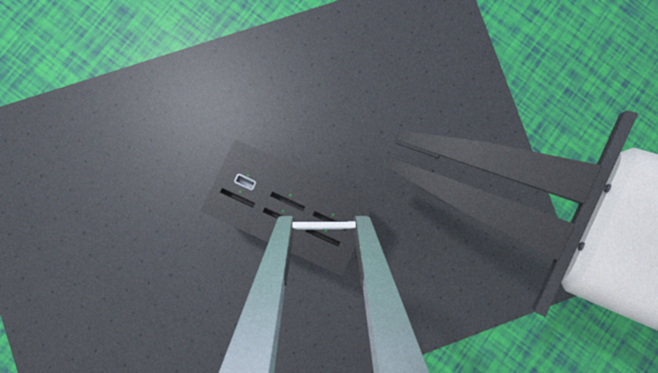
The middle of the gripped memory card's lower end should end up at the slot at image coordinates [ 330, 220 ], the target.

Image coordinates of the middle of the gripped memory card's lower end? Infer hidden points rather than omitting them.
[322, 226]
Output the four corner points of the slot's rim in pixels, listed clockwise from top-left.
[314, 210], [347, 225], [345, 230], [312, 215]
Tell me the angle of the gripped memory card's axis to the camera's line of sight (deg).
2.0
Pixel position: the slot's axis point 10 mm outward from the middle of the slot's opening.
[330, 221]
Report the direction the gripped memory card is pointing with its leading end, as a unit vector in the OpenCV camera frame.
[-0.03, 0.14, 0.99]
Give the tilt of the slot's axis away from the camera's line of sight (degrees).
4.0
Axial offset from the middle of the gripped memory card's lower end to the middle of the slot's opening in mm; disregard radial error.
Unclear from nearly end-on: about 61 to 87 mm. A look from the side would settle it.
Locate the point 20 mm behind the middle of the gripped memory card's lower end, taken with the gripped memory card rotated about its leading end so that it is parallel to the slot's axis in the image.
[323, 229]
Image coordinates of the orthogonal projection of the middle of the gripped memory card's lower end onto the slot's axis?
[339, 228]
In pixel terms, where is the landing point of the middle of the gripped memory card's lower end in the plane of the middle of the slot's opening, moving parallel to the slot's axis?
[318, 219]
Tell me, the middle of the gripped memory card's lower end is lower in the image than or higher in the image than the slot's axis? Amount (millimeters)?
1 mm higher
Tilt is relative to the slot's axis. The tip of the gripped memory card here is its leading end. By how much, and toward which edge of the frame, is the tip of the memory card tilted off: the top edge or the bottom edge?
4.7° toward the bottom edge
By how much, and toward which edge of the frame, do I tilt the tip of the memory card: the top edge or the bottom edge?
4.7° toward the top edge
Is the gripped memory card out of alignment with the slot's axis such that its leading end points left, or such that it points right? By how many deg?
0.5° right
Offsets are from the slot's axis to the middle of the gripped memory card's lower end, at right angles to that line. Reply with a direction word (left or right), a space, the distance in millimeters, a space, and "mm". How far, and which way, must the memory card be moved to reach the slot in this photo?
right 8 mm
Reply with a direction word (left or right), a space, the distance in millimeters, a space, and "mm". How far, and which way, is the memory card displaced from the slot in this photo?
left 8 mm
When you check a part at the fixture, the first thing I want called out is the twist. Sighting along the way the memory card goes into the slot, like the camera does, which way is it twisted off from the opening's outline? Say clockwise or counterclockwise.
counterclockwise
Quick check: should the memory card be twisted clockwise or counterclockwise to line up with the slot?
clockwise
